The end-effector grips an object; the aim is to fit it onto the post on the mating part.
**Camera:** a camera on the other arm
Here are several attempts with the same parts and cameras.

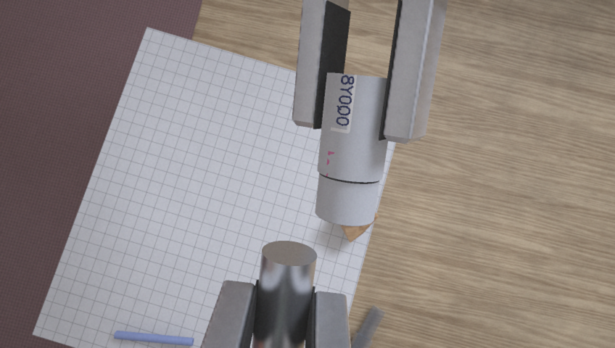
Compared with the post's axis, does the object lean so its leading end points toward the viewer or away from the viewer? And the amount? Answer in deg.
Toward, 1 degree
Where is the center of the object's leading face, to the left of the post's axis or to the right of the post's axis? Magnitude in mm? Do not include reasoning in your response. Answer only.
Right, 15 mm
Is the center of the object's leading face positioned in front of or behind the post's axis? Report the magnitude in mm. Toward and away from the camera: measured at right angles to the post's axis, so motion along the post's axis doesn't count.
Behind, 29 mm
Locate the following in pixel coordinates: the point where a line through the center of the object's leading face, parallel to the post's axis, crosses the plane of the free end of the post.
[343, 223]

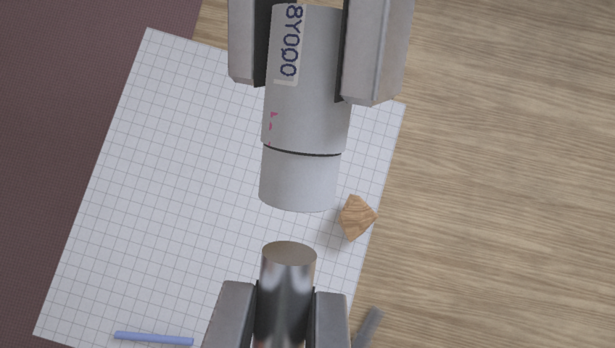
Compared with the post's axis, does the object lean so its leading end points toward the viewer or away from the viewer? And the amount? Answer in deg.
0 degrees
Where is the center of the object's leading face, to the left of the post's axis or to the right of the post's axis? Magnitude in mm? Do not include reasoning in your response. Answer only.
0 mm
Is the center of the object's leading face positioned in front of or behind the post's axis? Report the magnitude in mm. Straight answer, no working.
0 mm
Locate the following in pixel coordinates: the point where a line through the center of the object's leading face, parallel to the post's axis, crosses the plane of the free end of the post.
[289, 252]

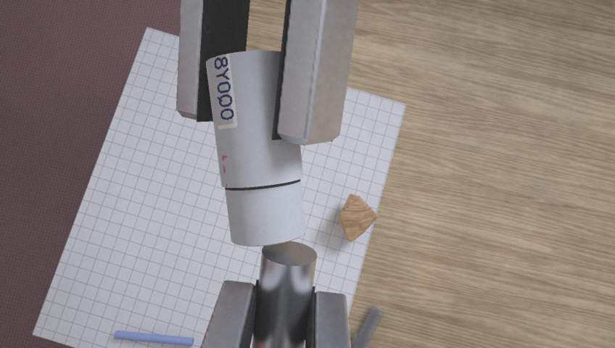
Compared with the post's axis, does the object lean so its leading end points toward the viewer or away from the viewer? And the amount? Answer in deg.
Toward, 9 degrees
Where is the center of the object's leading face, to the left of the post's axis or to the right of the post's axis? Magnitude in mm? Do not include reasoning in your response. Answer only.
Left, 6 mm
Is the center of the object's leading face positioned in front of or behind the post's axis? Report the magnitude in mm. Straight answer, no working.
0 mm
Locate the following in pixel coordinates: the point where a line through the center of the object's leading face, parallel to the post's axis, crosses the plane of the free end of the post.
[267, 250]

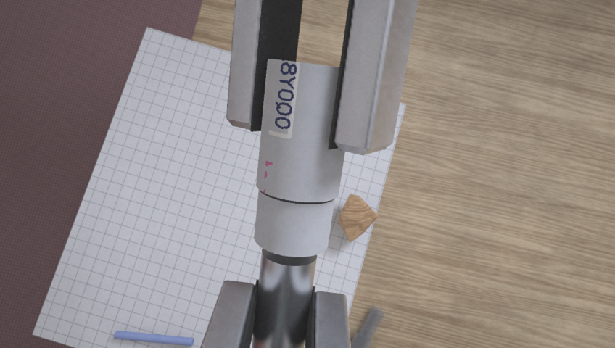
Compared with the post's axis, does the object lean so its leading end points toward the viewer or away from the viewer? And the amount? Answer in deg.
0 degrees
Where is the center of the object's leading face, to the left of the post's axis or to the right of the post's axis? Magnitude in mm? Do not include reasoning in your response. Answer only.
0 mm
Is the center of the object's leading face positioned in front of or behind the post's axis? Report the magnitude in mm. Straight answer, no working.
0 mm
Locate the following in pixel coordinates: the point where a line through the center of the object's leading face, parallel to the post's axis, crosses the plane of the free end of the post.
[289, 252]

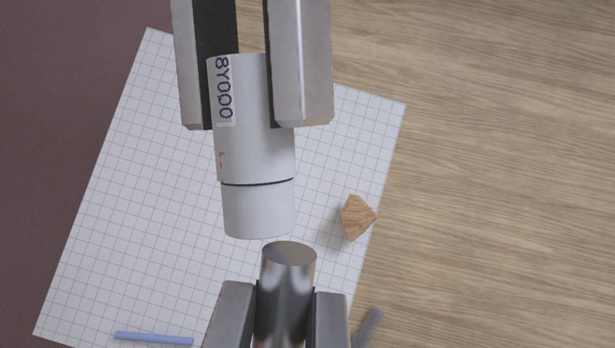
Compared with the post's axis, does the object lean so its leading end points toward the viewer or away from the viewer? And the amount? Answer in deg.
Toward, 6 degrees
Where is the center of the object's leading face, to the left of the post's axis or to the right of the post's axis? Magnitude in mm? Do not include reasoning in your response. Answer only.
Left, 9 mm
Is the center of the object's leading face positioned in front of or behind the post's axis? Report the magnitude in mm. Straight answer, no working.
Behind, 5 mm
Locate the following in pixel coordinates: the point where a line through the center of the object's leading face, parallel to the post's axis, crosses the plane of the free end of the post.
[259, 241]

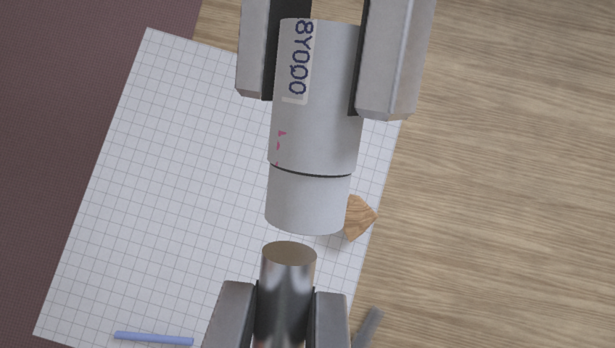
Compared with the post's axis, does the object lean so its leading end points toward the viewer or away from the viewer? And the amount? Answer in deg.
0 degrees
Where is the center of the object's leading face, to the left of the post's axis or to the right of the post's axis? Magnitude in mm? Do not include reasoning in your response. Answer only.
Right, 3 mm
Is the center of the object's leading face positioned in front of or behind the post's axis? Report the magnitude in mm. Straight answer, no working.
In front, 5 mm
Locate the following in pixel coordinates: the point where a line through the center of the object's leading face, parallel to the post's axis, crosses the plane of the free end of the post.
[298, 262]

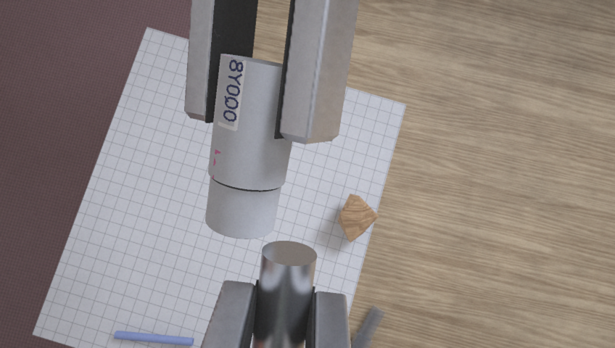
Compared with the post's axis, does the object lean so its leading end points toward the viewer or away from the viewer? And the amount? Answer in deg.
Away, 3 degrees
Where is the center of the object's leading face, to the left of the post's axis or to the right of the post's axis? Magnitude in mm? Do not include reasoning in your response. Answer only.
Left, 15 mm
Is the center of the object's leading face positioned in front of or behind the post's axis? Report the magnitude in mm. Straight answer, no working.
Behind, 10 mm
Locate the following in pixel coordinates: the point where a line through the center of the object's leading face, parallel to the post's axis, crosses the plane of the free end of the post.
[239, 232]

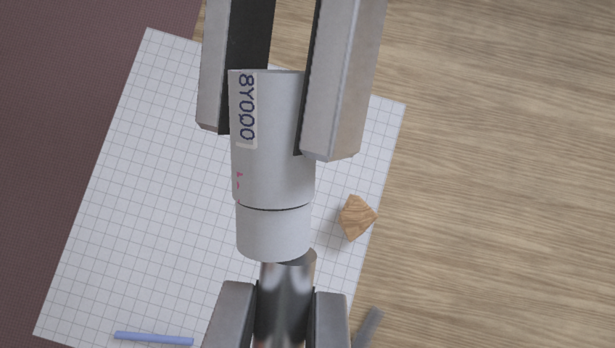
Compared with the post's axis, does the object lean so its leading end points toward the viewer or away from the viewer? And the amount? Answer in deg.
Away, 3 degrees
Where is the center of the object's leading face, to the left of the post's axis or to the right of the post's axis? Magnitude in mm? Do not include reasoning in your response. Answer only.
Left, 5 mm
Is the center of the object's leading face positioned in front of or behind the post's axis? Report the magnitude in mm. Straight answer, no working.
Behind, 1 mm
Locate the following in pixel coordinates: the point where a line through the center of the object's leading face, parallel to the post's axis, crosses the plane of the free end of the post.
[273, 248]
